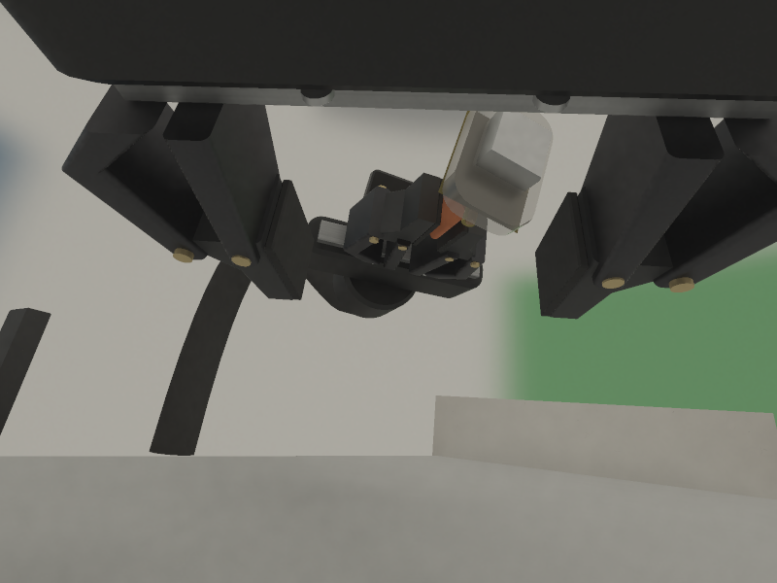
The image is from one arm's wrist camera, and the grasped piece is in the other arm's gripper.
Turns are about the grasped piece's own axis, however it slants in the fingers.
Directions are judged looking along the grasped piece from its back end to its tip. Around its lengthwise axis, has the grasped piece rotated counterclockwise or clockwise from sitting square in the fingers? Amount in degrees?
12 degrees counterclockwise
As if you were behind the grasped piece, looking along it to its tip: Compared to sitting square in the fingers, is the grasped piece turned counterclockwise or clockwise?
counterclockwise
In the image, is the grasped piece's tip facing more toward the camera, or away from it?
toward
